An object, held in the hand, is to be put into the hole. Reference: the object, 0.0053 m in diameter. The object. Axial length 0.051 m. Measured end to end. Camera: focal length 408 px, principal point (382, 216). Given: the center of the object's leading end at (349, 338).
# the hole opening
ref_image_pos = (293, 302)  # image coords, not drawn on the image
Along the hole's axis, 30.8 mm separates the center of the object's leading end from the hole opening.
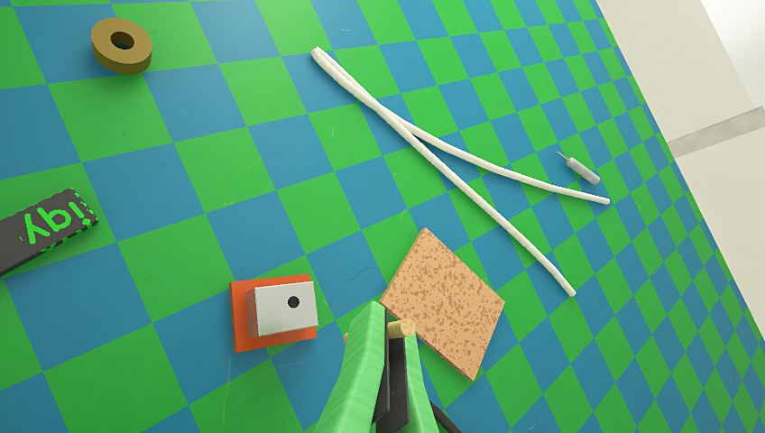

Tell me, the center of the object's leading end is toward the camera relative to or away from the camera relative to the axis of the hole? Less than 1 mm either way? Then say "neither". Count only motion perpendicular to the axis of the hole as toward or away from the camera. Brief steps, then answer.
Leading end at (349, 338), hole at (293, 302)
Gap along the axis ≈ 30.8 mm
Pushed straight in, it lands at (320, 340)
Its miss has a component of 22.9 px away from the camera
Scale that way ≈ 2.02 px/mm
Offset = 22.9 / 2.02 = 11.3 mm
Answer: away
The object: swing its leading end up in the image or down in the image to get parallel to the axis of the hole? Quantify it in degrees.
up, 4°
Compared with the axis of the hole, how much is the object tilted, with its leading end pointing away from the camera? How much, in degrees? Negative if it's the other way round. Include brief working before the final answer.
Leading end at (349, 338)
50 mm back along its center line: (407, 327)
If it were straight, that would be at (419, 335)
The difference has a component of 10.1 px toward the camera
At about 2.65 px/mm, that's 10.1 / 2.65 = 3.8 mm
Its back end leans asin(3.8 / 50) = 4° that way, so its leading end points away from the camera
Answer: 4
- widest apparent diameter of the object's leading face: 13 px
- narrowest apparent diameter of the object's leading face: 12 px
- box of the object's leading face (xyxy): [343, 332, 355, 345]
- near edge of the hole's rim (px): (287, 302)
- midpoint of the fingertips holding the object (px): (382, 325)
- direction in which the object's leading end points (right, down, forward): [-0.43, 0.32, 0.84]
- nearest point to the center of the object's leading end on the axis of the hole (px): (318, 295)
